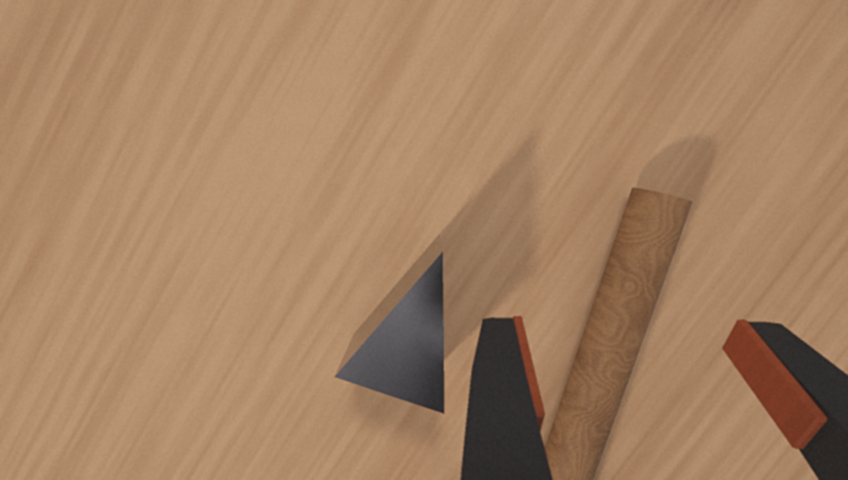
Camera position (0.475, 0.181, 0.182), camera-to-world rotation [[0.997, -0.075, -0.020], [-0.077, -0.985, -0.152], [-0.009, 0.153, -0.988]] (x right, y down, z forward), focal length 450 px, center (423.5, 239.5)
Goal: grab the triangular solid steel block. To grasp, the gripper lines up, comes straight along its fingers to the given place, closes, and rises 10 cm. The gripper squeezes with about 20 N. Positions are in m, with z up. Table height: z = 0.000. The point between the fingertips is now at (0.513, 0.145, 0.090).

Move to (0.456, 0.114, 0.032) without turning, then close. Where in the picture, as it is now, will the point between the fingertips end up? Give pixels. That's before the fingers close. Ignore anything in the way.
(390, 366)

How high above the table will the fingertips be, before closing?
0.032 m

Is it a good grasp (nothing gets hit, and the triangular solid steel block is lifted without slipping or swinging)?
Yes
